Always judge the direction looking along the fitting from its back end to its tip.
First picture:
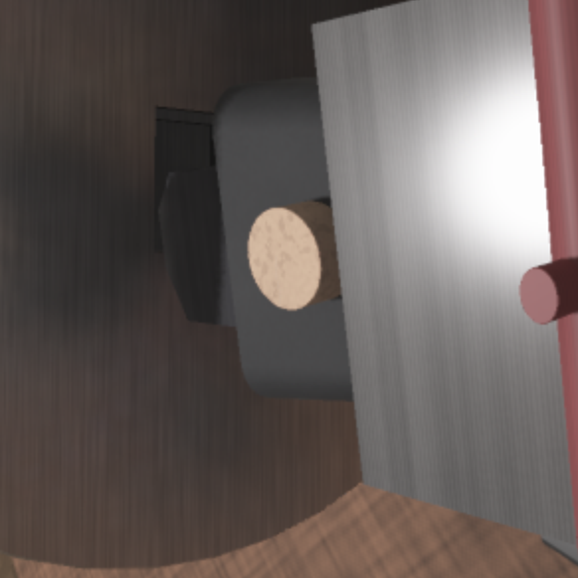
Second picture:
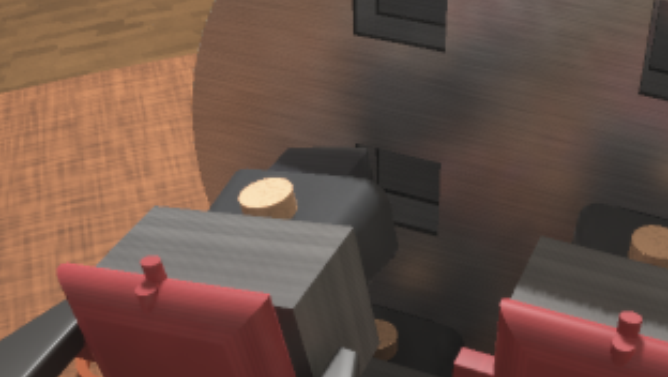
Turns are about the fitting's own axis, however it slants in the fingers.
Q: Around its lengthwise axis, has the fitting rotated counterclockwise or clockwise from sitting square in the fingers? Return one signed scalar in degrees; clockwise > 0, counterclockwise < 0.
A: -10

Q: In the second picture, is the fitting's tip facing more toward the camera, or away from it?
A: away

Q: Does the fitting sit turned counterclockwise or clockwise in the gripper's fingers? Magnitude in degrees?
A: counterclockwise, 10°
